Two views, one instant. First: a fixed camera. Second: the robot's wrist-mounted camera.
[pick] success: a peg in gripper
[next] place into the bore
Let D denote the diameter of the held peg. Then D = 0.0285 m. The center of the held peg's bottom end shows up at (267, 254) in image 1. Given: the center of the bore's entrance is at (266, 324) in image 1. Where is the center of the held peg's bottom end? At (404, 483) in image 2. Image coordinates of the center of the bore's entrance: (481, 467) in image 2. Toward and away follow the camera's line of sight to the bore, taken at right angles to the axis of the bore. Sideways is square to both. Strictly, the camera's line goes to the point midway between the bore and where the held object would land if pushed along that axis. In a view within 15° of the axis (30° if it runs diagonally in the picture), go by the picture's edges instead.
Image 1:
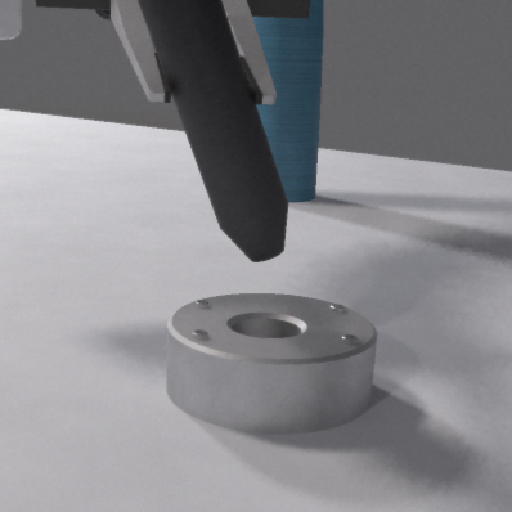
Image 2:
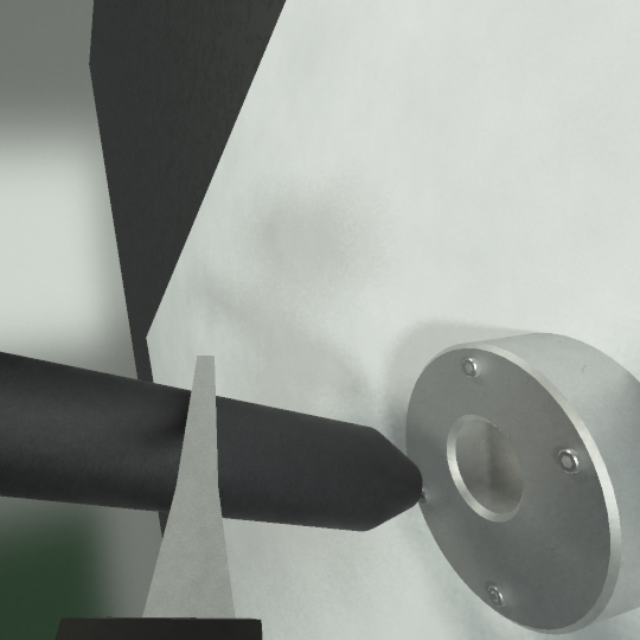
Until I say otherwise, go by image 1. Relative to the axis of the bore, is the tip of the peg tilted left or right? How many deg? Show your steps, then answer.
Tip at (267, 254)
50 mm back along its center line: (226, 135)
If it were straight, that would be at (274, 126)
The difference has a component of 47.2 px left
At about 2.64 px/mm, that's 47.2 / 2.64 = 17.9 mm
Its tail end leans asin(17.9 / 50) = 21° that way, so its tip points right
So: right, 21°
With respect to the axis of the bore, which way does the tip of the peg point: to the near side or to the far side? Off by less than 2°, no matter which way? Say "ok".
far side
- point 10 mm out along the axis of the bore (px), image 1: (268, 301)
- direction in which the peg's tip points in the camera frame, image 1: [0.32, 0.88, 0.34]
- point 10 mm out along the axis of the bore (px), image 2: (455, 473)
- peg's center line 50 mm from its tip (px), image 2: (263, 462)
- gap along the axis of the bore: 29.3 mm
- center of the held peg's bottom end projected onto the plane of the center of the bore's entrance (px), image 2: (483, 465)
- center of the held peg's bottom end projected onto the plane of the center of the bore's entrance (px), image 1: (263, 324)
